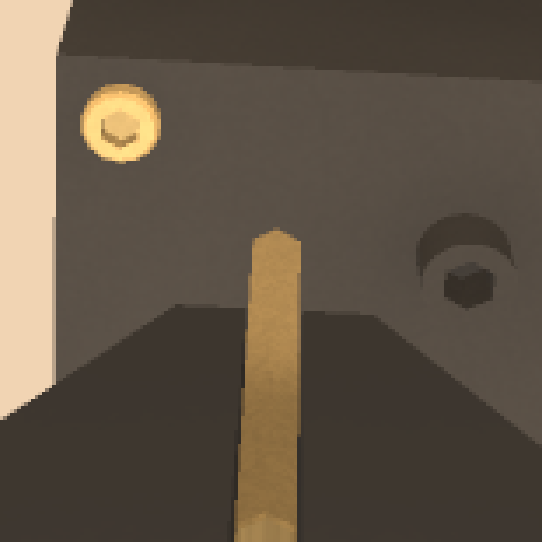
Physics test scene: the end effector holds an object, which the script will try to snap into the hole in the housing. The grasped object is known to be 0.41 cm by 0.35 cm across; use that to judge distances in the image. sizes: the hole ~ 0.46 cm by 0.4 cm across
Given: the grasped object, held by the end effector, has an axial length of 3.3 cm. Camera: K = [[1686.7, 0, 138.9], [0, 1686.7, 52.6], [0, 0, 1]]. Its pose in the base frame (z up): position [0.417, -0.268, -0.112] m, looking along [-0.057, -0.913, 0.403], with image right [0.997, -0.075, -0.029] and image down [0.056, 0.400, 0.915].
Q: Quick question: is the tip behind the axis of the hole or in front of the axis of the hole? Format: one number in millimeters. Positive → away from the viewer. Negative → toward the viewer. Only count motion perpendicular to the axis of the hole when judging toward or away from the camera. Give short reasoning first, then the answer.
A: Tip at [276, 251], hole at [469, 285]
Gap along the axis ≈ 9.6 mm
Pushed straight in, it lands at [276, 190]
Its miss has a component of 112.1 px toward the viewer
Scale that way ≈ 10.76 px/mm
Offset = 112.1 / 10.76 = 10.4 mm
Answer: -10.4

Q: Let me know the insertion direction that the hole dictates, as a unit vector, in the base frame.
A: [0.00, -1.00, 0.00]

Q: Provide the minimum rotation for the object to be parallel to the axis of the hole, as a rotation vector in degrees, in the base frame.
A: [0, 0, -1]

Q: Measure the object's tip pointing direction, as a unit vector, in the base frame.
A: [0.02, -1.00, 0.00]

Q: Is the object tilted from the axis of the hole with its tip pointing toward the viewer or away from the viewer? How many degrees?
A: 0 degrees

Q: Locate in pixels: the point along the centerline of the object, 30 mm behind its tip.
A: [266, 507]

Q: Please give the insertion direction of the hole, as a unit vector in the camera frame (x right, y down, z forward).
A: [0.07, -0.40, 0.91]

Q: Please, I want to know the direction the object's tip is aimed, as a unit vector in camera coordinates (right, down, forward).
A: [0.09, -0.40, 0.91]

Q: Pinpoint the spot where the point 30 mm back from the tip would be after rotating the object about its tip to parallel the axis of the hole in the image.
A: [276, 509]
